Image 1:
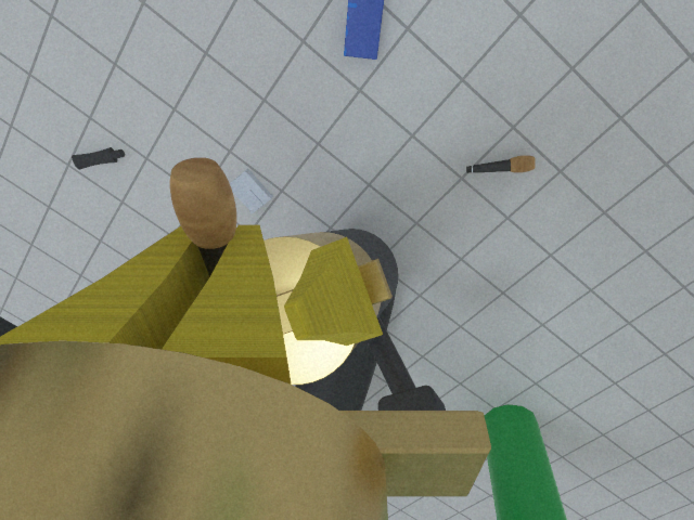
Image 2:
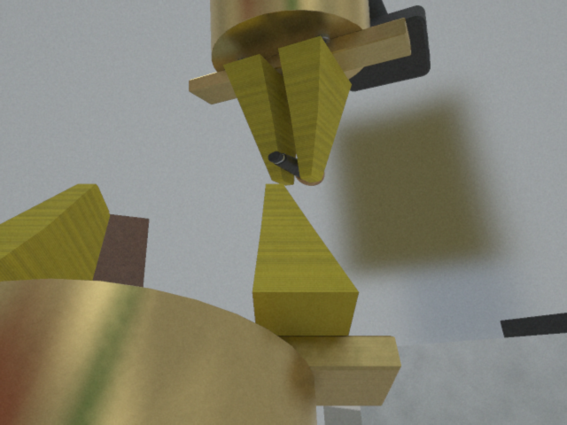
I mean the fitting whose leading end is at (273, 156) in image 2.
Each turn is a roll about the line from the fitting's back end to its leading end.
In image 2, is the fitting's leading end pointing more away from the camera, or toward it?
toward
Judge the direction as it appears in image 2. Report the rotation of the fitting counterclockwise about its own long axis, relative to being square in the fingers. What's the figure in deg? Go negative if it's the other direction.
18
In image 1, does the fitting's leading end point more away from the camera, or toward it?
away
